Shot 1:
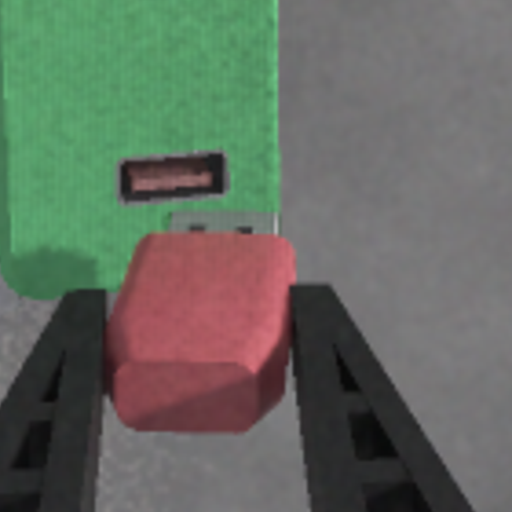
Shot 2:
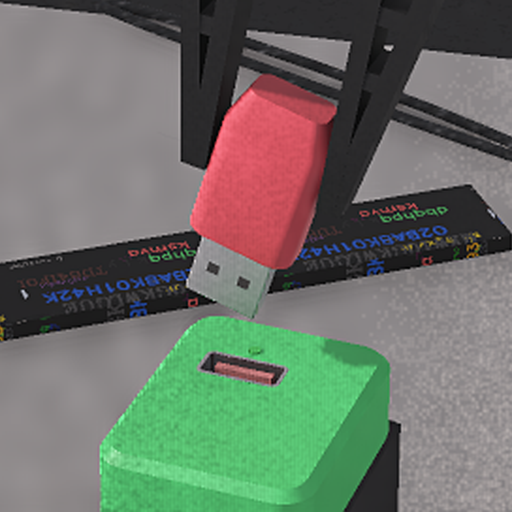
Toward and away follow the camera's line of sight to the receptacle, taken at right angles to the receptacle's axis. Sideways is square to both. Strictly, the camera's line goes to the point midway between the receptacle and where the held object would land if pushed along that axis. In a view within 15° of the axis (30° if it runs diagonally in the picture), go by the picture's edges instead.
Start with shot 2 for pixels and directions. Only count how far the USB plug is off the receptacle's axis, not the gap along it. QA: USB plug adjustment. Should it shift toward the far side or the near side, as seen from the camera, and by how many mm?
Near side, 3.8 mm

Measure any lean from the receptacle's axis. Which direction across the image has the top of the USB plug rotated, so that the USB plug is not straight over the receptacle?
Right

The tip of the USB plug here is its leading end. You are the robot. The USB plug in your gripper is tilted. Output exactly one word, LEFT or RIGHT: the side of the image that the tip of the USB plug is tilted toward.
LEFT

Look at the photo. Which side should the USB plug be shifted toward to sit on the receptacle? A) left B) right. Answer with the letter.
B

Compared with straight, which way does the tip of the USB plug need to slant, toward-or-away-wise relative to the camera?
Toward the camera

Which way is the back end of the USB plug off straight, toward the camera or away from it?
Toward the camera, by 6°.
